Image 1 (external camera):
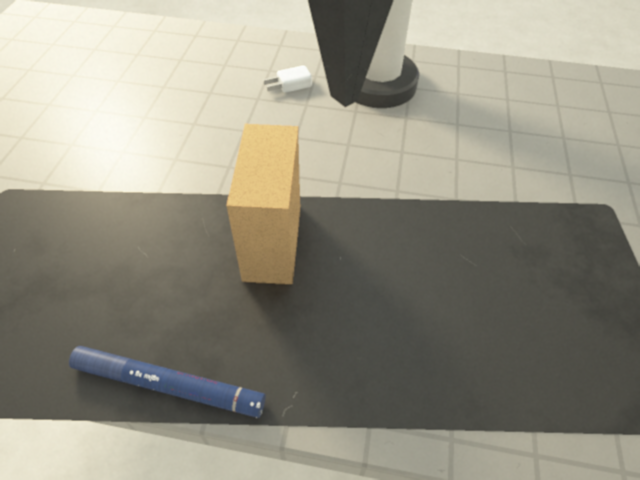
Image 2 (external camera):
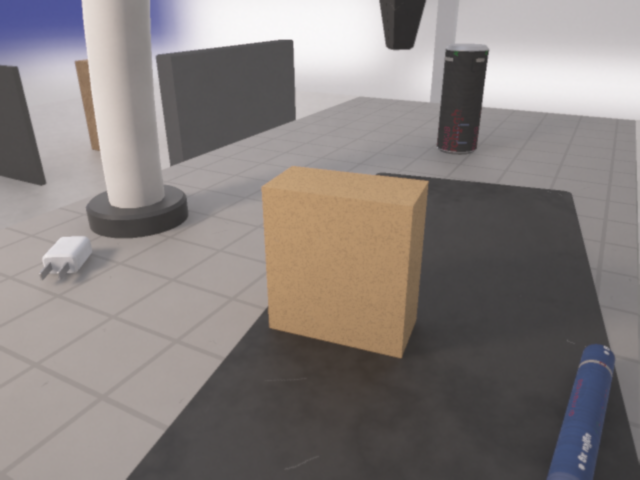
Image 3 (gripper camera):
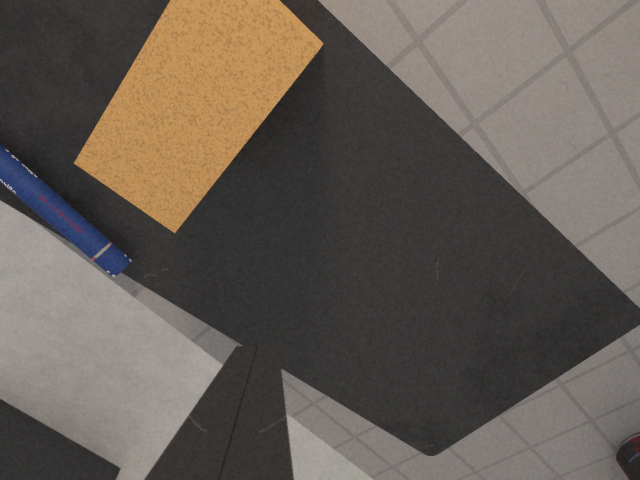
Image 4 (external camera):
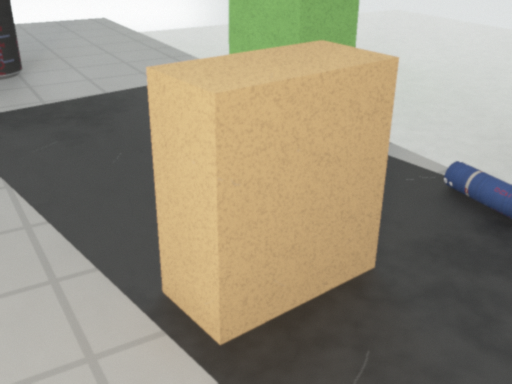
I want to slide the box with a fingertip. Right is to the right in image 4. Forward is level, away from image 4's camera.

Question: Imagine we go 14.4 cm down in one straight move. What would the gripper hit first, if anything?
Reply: The box
